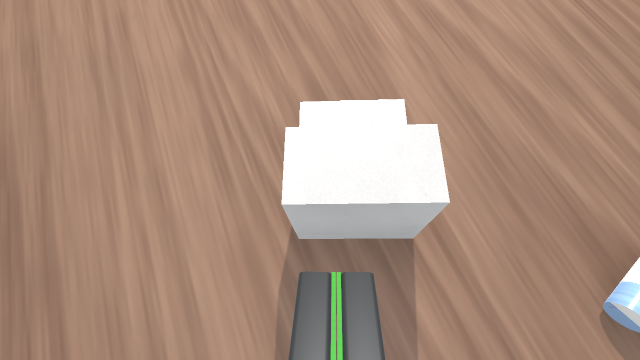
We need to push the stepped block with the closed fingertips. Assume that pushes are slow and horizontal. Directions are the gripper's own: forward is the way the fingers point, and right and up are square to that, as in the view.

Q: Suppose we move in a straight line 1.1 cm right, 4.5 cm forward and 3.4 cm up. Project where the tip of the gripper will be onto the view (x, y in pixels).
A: (364, 135)

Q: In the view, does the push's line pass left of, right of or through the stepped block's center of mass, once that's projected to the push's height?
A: Through it

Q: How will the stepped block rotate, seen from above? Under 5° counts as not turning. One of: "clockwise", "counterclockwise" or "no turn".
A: no turn

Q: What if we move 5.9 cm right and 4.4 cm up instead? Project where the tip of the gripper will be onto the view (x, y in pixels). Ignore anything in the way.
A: (581, 168)

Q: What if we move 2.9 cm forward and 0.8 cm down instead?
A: (336, 245)

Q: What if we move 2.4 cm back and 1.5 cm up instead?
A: (336, 327)

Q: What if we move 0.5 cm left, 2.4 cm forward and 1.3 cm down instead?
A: (324, 263)

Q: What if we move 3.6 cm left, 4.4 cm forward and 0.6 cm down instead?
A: (255, 219)

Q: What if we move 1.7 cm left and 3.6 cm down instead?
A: (290, 352)
